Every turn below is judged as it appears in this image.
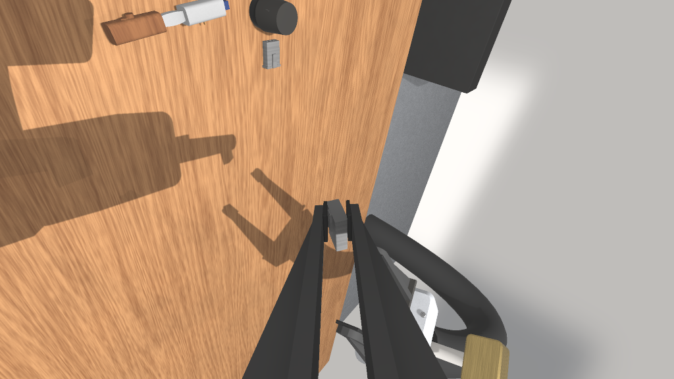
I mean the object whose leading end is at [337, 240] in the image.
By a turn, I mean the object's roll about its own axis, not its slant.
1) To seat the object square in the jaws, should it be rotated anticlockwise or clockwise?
clockwise
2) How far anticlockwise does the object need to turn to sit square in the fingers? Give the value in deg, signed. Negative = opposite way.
-16
